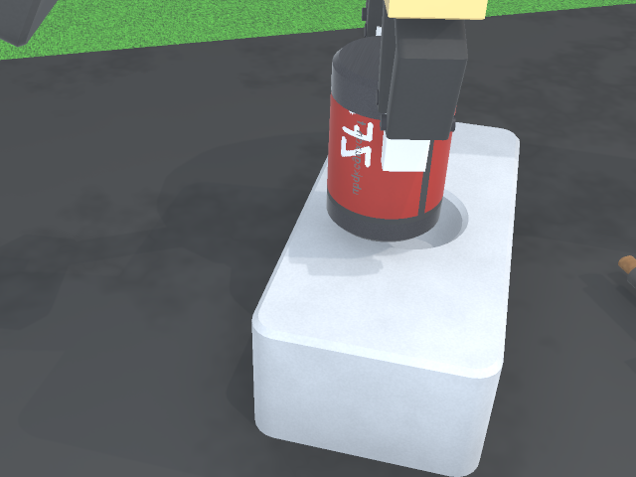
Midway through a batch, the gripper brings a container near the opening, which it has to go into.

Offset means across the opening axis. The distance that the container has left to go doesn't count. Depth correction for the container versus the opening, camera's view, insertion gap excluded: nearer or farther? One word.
farther
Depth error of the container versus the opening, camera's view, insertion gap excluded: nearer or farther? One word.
nearer
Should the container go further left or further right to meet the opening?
right
